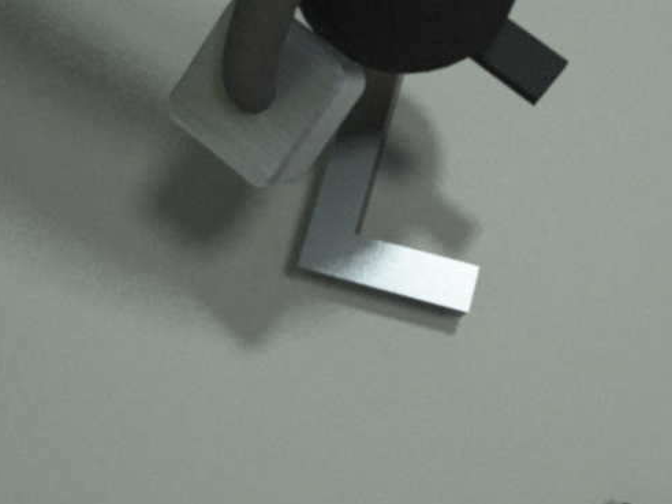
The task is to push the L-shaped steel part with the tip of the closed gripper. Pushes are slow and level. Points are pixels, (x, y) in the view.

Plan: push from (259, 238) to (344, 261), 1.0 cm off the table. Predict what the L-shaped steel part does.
It slides, and turns counterclockwise by about 20° (seen from above).
